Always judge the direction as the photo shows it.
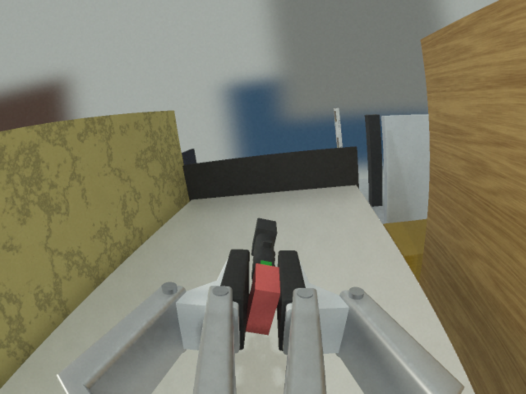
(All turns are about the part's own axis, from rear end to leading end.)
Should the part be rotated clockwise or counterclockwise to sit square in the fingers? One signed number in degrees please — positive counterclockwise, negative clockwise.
10
